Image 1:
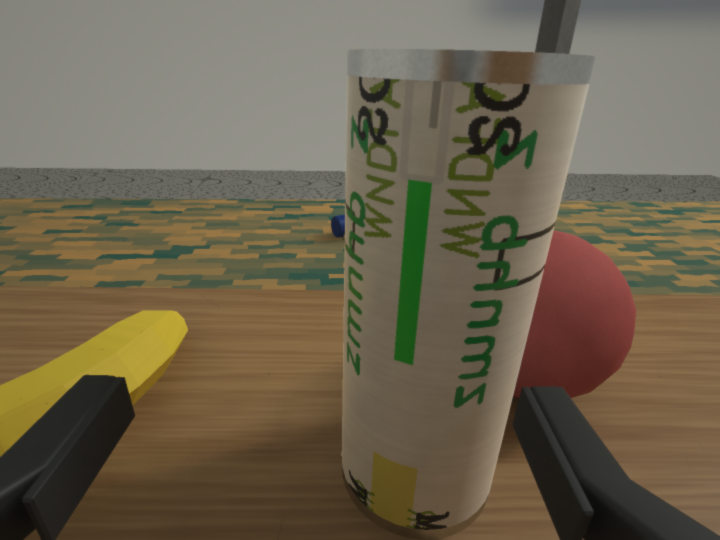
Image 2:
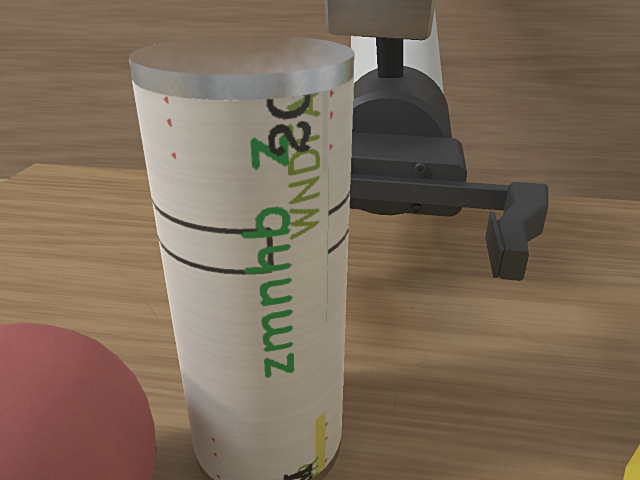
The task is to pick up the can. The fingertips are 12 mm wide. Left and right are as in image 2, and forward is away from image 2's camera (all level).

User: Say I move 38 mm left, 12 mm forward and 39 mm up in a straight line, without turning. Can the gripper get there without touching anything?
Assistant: Yes.
